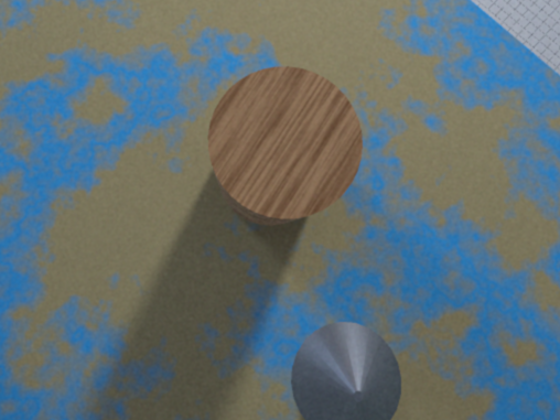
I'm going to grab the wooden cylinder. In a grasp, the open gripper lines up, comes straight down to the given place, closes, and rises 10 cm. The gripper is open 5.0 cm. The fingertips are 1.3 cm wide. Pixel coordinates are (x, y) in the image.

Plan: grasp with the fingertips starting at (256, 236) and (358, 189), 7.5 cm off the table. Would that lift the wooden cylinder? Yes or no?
No
